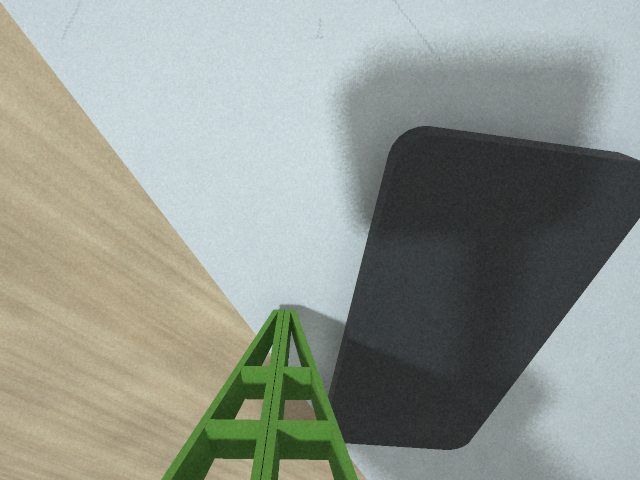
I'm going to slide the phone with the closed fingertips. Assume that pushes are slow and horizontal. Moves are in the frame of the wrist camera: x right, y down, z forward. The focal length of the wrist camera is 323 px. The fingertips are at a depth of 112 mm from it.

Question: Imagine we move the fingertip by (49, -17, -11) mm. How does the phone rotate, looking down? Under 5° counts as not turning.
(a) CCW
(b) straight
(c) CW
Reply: c

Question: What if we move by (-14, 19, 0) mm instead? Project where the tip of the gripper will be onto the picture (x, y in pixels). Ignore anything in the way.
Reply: (243, 375)

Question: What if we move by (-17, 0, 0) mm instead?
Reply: (236, 319)

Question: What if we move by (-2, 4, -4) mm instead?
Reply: (276, 335)

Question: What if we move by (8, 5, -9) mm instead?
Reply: (306, 342)
